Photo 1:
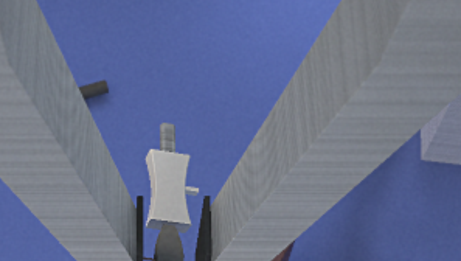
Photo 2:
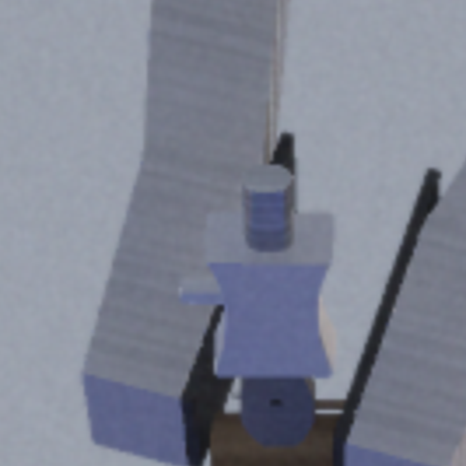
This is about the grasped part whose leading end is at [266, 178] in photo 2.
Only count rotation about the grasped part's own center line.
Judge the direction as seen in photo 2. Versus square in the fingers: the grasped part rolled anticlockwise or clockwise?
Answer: Anticlockwise
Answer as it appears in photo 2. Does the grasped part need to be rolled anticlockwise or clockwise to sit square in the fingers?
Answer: Clockwise
